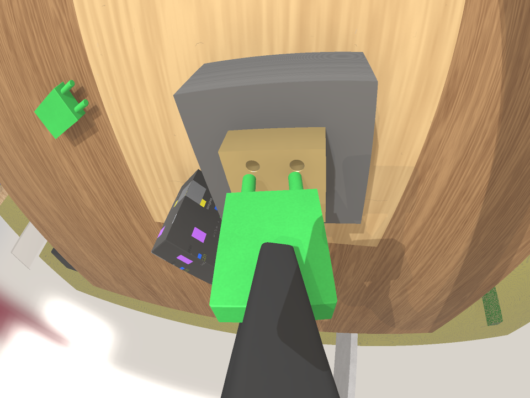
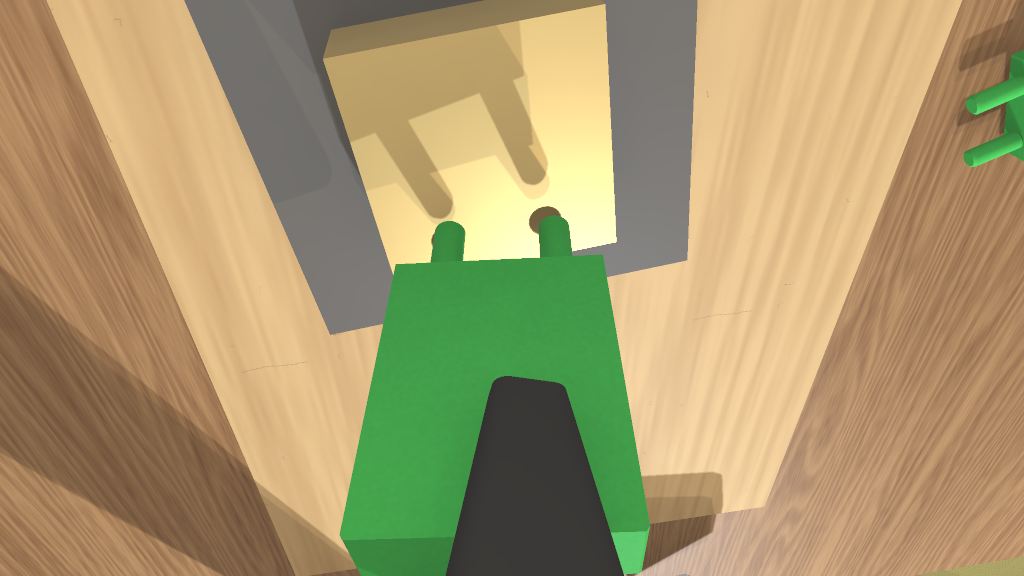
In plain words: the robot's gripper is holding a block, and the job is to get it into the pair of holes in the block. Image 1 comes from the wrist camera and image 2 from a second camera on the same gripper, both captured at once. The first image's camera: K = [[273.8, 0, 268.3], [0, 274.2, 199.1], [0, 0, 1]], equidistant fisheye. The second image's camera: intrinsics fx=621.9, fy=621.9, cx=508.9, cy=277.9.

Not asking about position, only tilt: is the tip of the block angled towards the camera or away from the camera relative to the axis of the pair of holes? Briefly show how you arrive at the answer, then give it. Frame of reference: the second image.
If it were straight, the block would be seen about 33° from end-on
It's seen about 37° from end-on
Its tail end leans 37 - 33 = 4° away from the camera, so its tip points towards the camera
Answer: towards
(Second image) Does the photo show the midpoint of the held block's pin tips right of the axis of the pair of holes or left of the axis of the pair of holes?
right
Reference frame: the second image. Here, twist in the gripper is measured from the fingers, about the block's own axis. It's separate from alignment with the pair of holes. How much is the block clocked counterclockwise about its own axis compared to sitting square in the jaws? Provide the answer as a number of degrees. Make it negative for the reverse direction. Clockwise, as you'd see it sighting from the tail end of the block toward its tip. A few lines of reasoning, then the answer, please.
Across its tip, its midline runs from [435, 231] to [568, 225]
Square in the fingers, that would run from [435, 217] to [566, 239]
So it's rolled about 16° counterclockwise
Answer: +16
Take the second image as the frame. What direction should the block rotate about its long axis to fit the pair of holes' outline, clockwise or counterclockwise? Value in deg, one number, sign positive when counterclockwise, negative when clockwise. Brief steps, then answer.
Across its tip, its midline runs from [435, 231] to [568, 225]
Matched to the pair of holes, that would run from [436, 235] to [568, 221]
So it's rolled about 4° clockwise
Answer: +4
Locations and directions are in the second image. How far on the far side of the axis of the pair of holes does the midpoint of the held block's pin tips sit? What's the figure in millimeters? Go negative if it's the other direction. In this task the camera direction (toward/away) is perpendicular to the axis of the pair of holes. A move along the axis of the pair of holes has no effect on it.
-2.7
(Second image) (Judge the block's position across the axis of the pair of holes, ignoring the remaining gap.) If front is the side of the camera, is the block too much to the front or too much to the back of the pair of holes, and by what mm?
Too much to the front, 2.7 mm.
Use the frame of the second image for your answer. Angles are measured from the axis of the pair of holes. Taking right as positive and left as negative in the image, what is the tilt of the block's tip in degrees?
9°
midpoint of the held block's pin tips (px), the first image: [272, 177]
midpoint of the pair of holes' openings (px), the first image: [274, 165]
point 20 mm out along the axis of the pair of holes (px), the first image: [267, 201]
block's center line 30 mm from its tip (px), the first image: [272, 232]
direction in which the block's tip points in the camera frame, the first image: [0.00, -0.67, 0.74]
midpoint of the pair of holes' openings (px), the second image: [496, 230]
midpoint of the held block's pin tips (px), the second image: [501, 228]
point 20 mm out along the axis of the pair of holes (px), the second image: [513, 295]
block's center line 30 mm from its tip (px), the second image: [500, 354]
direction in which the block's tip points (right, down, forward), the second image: [0.00, -0.67, 0.74]
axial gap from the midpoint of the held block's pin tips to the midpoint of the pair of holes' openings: 4.0 mm
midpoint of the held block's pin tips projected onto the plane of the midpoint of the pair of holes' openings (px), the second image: [498, 217]
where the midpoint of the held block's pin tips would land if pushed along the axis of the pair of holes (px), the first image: [273, 171]
